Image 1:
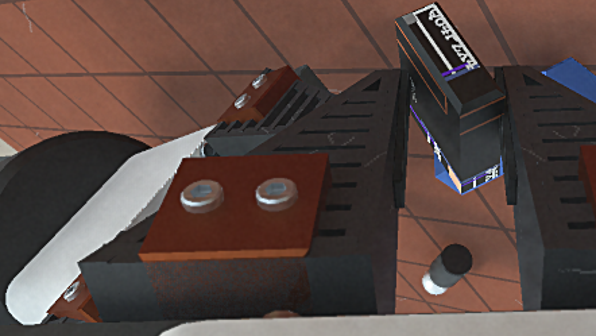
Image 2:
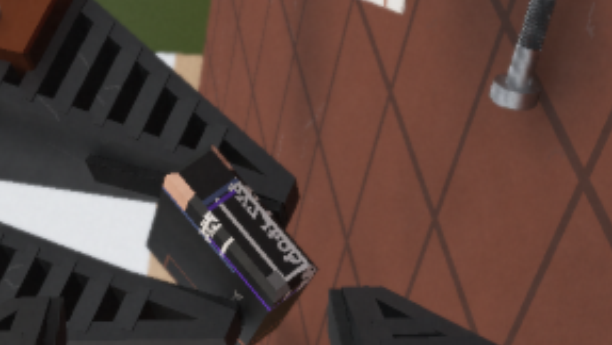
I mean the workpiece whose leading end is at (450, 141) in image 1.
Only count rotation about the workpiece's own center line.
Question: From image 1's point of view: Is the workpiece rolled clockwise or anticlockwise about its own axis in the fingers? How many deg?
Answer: 27° anticlockwise
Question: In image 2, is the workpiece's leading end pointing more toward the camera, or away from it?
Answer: toward
